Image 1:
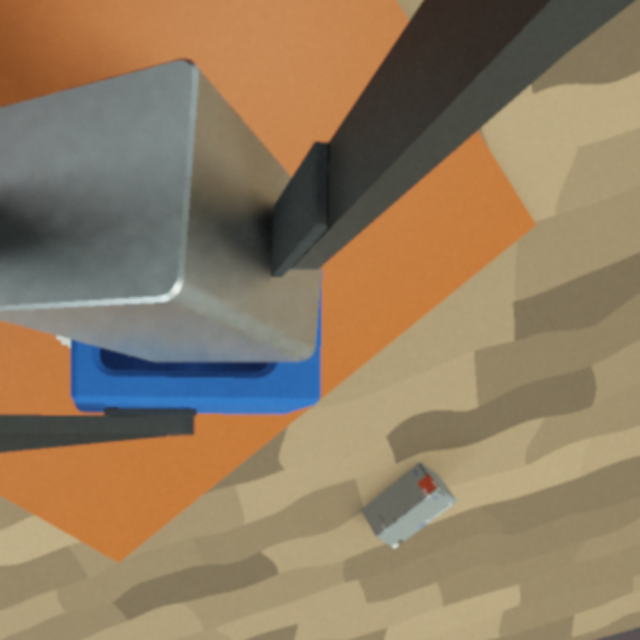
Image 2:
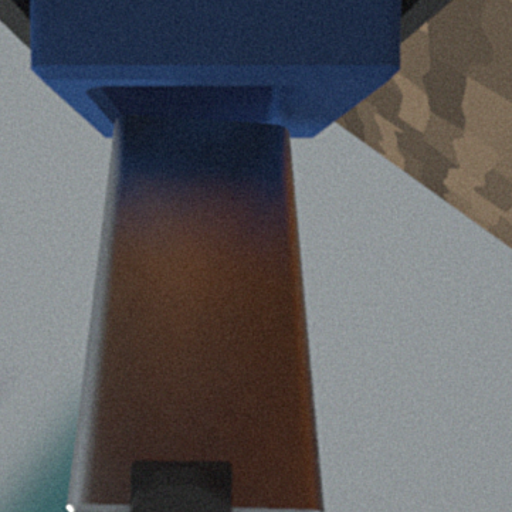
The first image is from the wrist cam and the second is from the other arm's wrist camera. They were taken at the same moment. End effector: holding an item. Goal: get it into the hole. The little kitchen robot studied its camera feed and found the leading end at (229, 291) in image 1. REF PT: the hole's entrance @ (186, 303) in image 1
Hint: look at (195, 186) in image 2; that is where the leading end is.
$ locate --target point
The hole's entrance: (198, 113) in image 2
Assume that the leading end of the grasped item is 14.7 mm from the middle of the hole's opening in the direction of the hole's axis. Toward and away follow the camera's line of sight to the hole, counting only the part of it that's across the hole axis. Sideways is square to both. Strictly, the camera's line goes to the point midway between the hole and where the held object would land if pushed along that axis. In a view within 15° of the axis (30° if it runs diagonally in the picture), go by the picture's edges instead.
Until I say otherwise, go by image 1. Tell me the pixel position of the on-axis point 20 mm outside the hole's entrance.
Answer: (195, 282)
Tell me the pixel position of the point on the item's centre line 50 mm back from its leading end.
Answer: (123, 231)
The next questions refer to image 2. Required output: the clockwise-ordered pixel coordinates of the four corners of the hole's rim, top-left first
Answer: (93, 88), (303, 88), (270, 131), (127, 131)
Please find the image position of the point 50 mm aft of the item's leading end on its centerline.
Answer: (190, 411)
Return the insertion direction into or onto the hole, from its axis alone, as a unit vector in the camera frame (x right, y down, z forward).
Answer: [0.00, -1.00, 0.00]
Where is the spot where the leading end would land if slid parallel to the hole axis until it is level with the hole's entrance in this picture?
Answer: (195, 121)
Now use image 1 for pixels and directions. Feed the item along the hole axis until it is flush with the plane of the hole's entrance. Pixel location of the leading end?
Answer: (219, 305)
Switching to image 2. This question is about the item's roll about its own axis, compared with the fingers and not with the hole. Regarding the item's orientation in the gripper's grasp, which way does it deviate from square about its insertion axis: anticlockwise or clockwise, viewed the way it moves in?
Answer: Clockwise
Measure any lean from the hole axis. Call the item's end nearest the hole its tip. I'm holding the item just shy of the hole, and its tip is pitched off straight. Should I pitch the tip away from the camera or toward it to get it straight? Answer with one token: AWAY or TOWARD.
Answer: TOWARD
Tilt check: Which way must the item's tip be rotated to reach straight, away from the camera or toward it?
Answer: The tip must be rotated 33° toward the camera.
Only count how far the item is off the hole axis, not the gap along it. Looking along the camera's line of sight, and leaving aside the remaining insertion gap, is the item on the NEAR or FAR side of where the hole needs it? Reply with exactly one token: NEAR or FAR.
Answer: FAR
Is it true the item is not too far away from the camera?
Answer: No
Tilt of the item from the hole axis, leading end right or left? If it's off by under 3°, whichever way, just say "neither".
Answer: neither
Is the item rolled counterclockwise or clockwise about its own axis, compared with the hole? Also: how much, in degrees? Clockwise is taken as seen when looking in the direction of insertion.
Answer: clockwise, 4°
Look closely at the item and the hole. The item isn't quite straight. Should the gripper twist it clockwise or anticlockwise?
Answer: anticlockwise
